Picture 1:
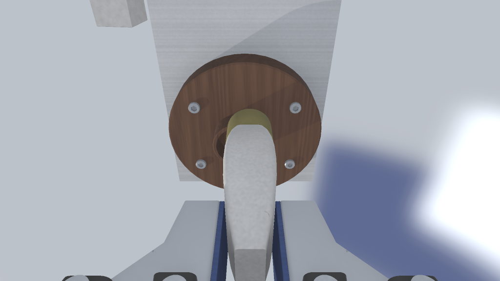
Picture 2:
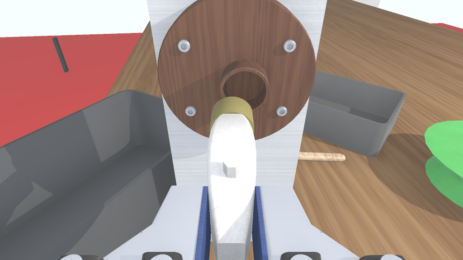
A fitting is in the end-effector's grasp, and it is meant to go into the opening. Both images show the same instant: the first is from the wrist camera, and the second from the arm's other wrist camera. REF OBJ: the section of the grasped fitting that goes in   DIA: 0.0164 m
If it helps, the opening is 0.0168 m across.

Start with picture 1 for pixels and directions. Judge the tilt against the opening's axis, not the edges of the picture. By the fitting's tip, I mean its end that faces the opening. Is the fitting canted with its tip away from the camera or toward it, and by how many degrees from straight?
Tip away from the camera, 3°

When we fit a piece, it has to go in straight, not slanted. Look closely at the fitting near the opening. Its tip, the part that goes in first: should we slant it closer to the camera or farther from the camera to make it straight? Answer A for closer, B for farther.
A

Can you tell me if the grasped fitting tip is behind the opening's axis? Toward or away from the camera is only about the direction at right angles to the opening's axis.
No

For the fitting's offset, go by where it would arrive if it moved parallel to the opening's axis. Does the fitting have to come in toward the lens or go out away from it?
out

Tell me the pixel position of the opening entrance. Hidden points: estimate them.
(237, 146)

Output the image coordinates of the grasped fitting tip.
(249, 127)

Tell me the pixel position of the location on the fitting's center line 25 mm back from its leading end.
(249, 167)

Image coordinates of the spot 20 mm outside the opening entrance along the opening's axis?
(235, 180)

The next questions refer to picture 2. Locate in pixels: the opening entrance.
(244, 92)

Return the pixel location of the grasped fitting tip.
(232, 113)

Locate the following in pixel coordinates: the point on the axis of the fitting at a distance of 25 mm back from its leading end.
(231, 155)

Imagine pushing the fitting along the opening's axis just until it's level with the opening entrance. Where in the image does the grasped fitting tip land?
(232, 112)

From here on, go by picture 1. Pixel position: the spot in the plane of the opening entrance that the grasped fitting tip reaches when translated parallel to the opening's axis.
(249, 126)
